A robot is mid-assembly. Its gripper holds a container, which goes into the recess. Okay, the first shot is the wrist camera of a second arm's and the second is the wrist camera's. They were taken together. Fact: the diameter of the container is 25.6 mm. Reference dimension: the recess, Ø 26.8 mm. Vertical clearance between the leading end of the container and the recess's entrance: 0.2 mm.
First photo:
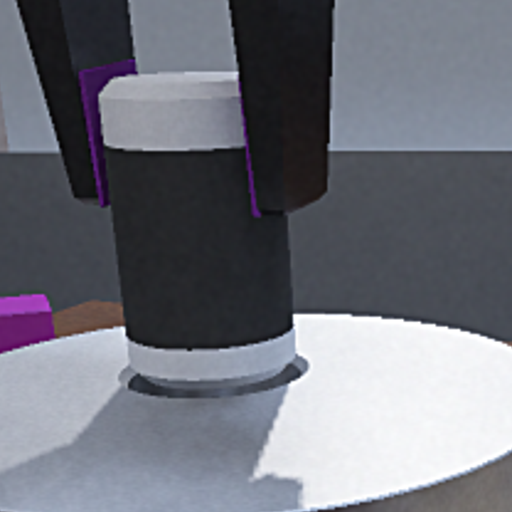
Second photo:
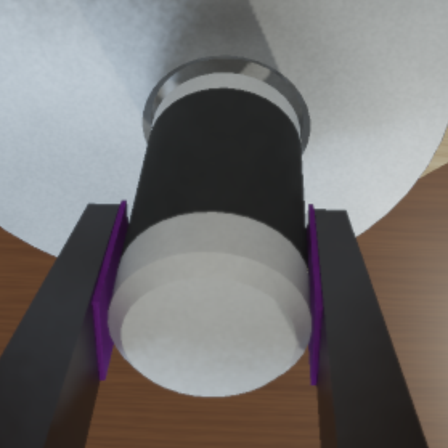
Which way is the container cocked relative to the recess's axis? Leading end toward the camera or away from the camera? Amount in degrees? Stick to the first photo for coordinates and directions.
0°
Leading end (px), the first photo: [214, 368]
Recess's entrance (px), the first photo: [215, 370]
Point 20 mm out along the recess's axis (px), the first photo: [203, 241]
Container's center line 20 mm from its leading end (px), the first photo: [203, 240]
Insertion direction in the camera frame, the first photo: [0.01, 0.93, 0.37]
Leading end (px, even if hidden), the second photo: [226, 128]
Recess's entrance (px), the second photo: [226, 127]
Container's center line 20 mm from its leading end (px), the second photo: [219, 208]
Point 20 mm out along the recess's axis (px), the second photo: [219, 207]
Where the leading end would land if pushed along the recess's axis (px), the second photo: [226, 128]
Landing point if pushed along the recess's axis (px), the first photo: [214, 370]
